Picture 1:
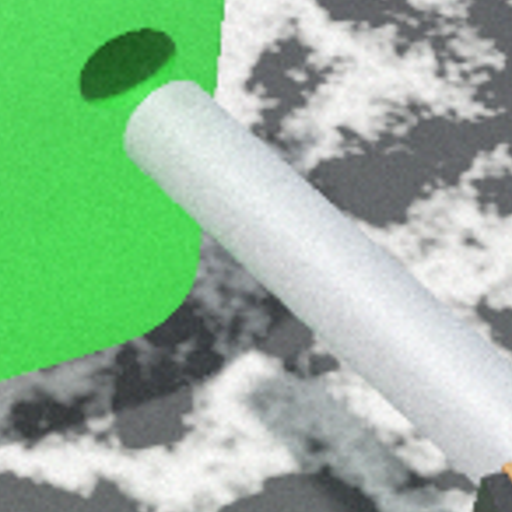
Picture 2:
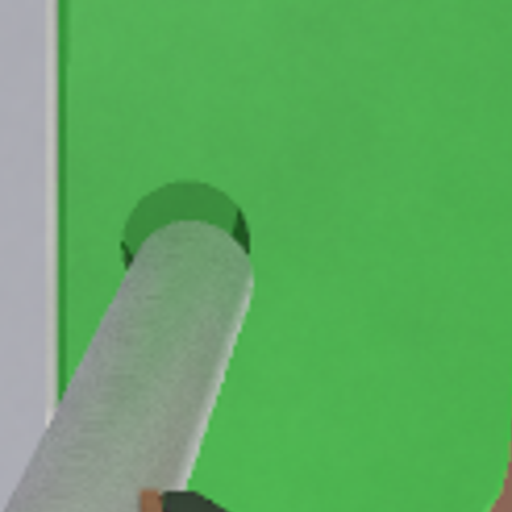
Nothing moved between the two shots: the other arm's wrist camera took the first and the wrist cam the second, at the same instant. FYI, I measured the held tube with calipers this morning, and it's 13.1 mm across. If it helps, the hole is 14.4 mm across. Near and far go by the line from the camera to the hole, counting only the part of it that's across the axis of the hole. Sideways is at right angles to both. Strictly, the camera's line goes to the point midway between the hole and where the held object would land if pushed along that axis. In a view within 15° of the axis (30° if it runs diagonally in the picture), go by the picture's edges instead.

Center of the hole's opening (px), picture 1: (127, 69)
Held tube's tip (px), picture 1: (164, 122)
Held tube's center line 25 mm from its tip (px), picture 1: (283, 231)
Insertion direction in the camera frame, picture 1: [-0.37, -0.68, 0.64]
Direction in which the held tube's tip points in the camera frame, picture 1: [-0.55, -0.54, 0.64]
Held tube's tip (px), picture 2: (191, 280)
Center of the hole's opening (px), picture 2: (185, 245)
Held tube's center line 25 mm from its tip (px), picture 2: (155, 365)
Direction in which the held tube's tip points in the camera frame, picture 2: [0.20, -0.46, 0.86]
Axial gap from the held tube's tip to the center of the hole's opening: 11.7 mm
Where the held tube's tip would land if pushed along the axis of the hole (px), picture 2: (185, 254)
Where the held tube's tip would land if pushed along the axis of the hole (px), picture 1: (128, 63)
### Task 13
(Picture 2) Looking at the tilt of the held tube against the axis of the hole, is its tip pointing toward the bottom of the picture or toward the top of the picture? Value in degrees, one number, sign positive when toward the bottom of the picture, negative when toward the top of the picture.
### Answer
-5
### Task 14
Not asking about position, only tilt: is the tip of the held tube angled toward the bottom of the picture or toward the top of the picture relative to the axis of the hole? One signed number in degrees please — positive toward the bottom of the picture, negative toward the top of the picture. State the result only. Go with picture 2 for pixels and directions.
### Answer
-5
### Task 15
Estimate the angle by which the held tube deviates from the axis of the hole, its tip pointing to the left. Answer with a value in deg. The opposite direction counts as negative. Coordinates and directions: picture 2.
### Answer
-12
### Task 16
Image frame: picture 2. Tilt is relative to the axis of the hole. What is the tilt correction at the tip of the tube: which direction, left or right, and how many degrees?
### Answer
Left, 12°
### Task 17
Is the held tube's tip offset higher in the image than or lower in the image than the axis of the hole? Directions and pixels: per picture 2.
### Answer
Lower
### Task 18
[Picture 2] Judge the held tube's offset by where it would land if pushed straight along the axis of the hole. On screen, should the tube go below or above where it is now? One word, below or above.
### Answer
above
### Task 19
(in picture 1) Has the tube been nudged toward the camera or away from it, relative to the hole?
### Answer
Toward it
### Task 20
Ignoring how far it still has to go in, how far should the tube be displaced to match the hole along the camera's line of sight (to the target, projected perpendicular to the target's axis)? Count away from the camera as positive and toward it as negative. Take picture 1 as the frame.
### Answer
+1.0 mm
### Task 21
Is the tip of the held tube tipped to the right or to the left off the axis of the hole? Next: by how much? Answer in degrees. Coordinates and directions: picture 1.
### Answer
13° left
